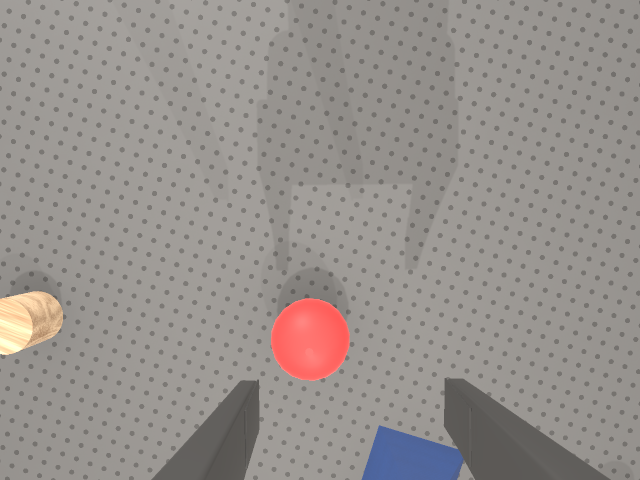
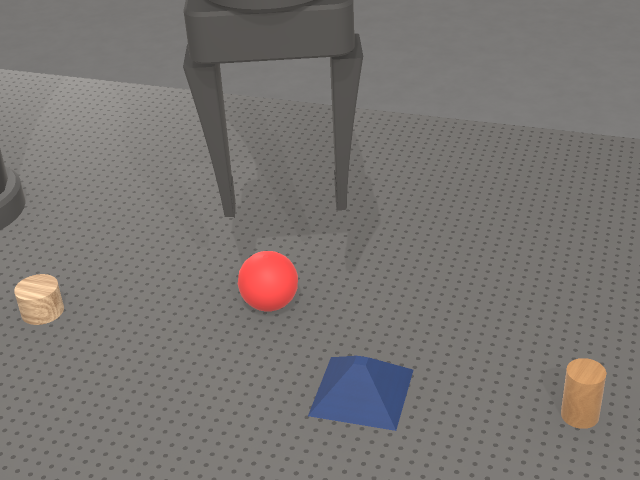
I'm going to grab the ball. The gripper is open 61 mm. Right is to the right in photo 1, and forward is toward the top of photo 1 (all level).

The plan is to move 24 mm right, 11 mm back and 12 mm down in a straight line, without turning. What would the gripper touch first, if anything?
Nothing
